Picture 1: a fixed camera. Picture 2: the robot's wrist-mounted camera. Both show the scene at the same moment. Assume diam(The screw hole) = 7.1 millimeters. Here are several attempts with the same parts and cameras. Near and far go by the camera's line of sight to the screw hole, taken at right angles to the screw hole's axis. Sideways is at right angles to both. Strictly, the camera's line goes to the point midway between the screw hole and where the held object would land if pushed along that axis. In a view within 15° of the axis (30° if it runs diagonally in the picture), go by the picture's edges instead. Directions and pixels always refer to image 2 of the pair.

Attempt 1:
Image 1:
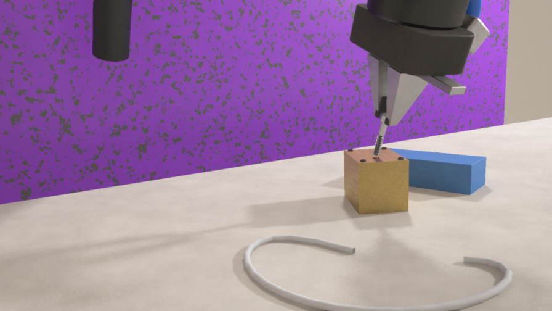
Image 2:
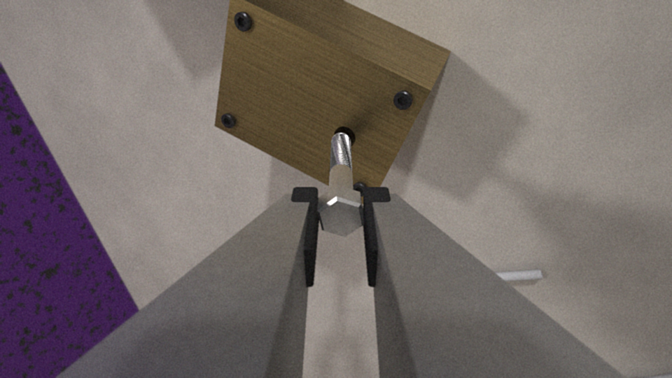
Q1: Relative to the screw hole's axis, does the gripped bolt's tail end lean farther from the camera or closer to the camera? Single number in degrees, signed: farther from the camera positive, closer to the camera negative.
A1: -14

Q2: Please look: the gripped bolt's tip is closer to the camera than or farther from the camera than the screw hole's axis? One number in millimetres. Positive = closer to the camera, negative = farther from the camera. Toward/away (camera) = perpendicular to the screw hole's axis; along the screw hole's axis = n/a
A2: +0.1

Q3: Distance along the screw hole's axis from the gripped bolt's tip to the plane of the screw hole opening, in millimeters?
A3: 3.4 mm

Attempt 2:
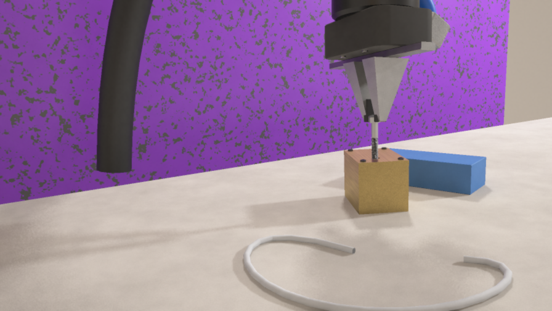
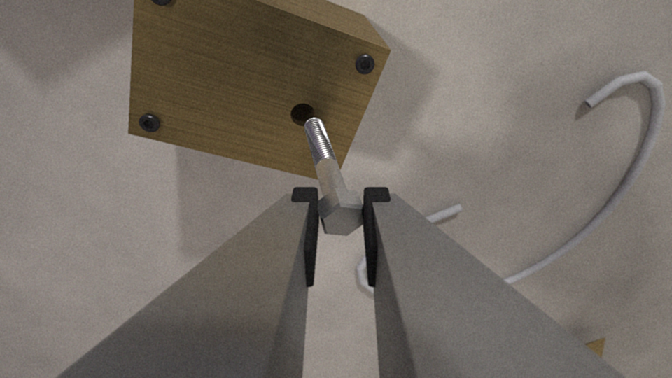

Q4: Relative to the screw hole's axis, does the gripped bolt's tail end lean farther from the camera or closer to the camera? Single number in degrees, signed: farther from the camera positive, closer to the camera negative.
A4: +5

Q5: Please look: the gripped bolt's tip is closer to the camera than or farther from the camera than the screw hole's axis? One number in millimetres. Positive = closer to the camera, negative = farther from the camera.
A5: -3.4

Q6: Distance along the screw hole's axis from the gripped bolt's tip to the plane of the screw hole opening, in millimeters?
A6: 0.5 mm

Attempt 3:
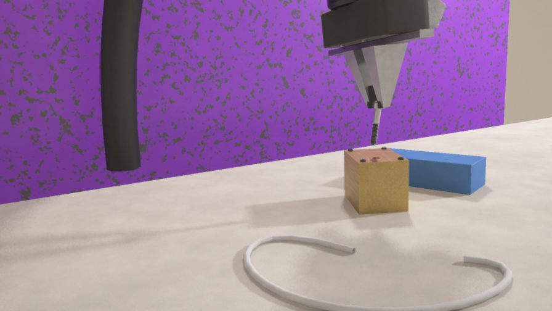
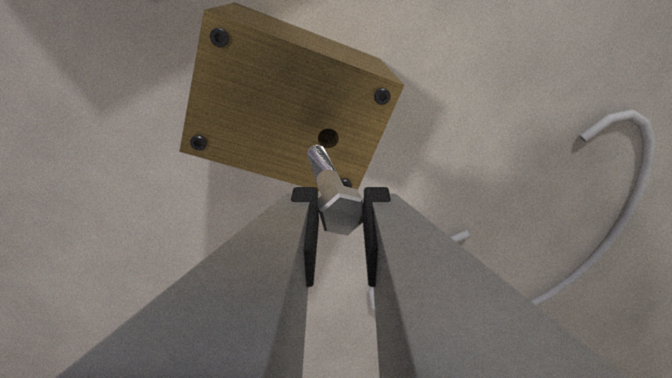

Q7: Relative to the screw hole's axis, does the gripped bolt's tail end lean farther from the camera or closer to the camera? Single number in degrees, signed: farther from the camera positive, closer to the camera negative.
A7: -4

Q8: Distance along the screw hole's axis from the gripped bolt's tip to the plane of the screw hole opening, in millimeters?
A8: 11.8 mm

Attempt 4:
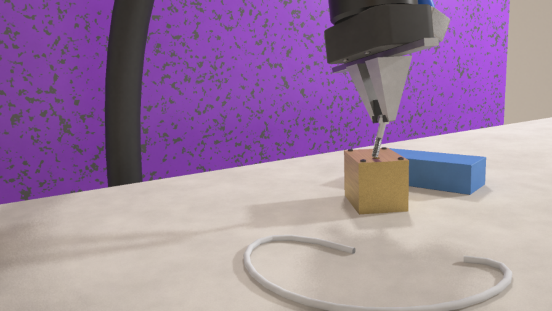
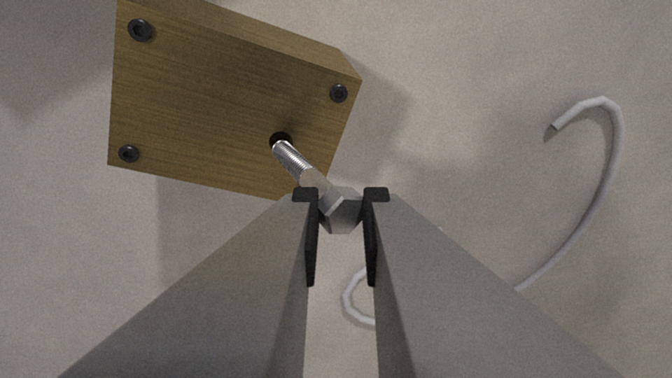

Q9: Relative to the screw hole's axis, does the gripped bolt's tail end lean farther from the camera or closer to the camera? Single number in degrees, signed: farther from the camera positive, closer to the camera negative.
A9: -2

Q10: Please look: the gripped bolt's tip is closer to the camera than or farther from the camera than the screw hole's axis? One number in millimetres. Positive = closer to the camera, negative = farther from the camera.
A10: -1.3

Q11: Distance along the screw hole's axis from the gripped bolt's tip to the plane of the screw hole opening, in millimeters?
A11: 1.9 mm

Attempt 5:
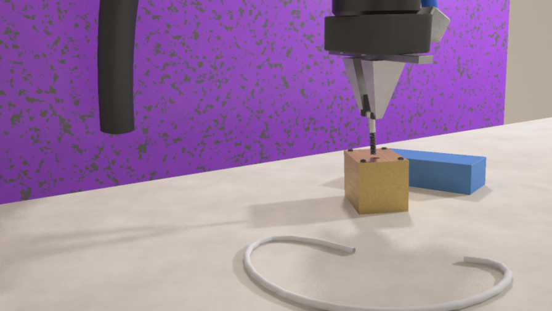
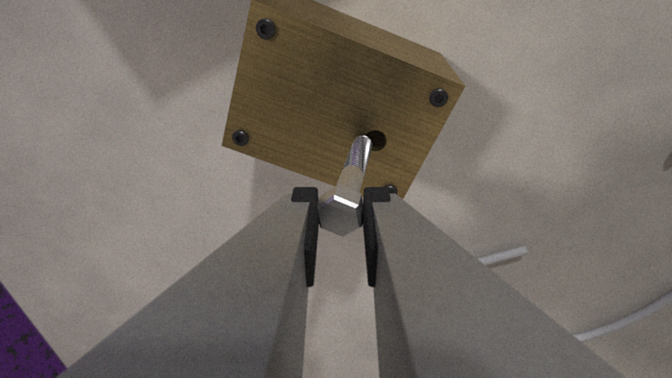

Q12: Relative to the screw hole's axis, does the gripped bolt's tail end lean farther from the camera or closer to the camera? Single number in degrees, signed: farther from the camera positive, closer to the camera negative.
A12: -1

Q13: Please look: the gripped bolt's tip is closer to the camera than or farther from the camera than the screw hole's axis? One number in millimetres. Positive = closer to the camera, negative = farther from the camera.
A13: -0.1

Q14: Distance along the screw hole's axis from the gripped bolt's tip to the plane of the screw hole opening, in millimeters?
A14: 2.7 mm
